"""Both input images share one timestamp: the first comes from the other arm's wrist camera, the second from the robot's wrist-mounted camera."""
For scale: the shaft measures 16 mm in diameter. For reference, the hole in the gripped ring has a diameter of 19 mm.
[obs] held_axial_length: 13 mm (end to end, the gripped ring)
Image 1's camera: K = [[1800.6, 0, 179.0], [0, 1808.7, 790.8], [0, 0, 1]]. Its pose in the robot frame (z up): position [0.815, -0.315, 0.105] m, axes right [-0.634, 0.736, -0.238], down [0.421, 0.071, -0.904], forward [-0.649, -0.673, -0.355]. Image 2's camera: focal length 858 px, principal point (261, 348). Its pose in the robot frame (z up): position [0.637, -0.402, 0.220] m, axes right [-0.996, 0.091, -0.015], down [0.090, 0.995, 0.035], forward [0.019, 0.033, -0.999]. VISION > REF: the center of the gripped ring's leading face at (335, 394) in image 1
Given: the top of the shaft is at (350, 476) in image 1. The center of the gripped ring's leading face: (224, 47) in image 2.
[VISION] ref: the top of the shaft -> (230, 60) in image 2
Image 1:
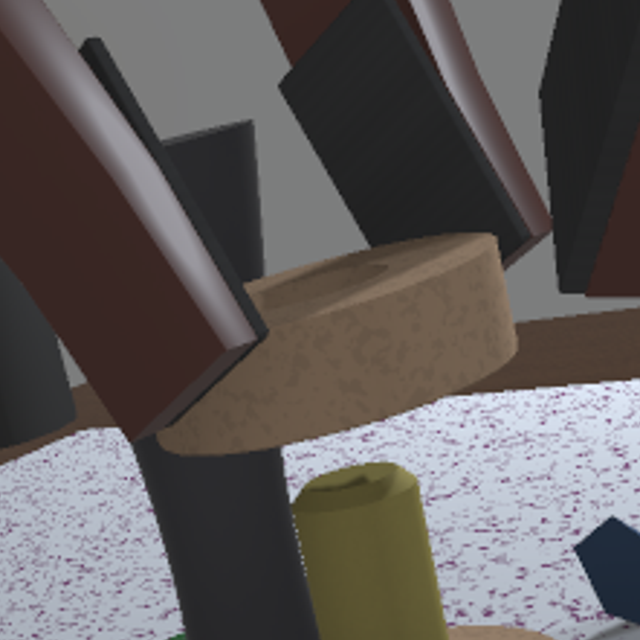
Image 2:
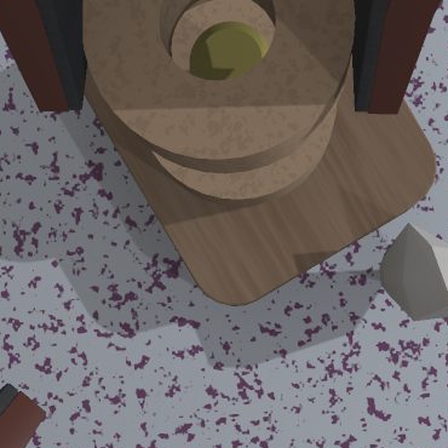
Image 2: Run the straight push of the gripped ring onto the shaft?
Yes. It's lined up and straight, so slide it straight on.
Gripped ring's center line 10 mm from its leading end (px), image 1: (315, 312)
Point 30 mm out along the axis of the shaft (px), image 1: (298, 229)
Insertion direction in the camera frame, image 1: [0.24, 0.90, 0.35]
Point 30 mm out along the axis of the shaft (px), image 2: (220, 1)
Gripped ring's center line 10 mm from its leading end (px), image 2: (219, 27)
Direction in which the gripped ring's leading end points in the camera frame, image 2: [0.05, -0.02, 1.00]
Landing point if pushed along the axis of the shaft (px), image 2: (227, 65)
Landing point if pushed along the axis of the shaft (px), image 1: (353, 477)

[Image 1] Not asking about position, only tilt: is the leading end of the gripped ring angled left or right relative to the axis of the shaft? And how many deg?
1.8 deg right

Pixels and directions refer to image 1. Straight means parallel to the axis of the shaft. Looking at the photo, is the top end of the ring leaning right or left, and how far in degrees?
Left, 1.8°
